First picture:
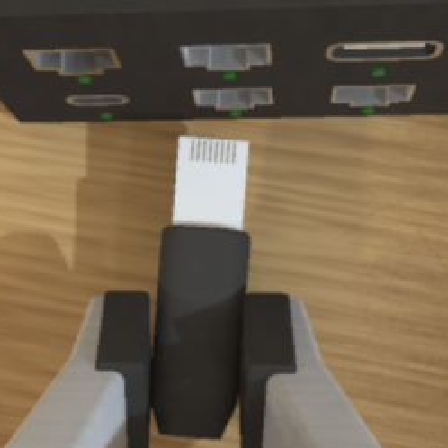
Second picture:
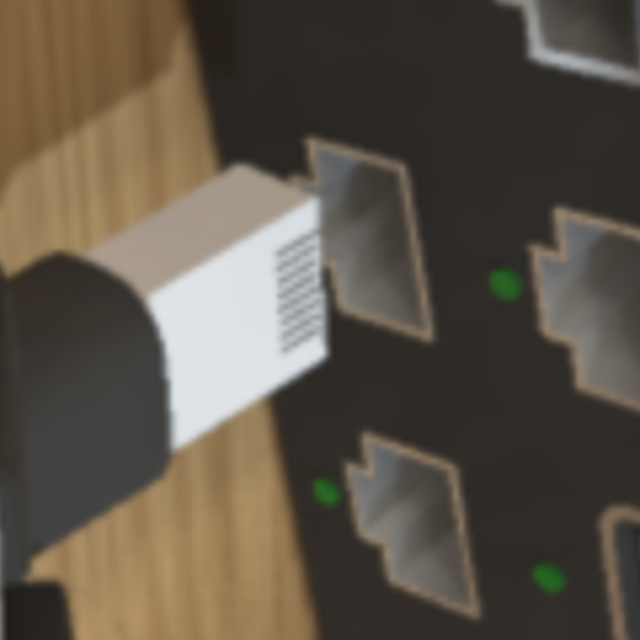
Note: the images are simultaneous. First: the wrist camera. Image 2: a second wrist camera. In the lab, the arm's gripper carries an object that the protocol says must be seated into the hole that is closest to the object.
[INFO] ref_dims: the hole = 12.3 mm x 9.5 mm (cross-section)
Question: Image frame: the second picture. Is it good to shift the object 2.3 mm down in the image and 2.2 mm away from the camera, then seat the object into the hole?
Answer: No. Swing the object's rear end 5° down in the image, pivoting on its tip. Turn it 5° counterclockwise, as seen from its rear end. Then make that move, and slide it straight in.
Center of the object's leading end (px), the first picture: (214, 142)
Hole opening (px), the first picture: (233, 97)
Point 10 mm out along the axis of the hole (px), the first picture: (232, 156)
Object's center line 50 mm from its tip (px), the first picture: (190, 435)
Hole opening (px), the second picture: (370, 239)
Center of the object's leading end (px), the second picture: (285, 259)
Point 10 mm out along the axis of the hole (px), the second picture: (266, 319)
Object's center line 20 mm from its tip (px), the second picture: (48, 401)
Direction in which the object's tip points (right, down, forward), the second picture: [0.78, -0.49, 0.39]
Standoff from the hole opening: 7.7 mm
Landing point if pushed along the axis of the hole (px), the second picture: (366, 198)
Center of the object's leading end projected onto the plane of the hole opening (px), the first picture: (214, 97)
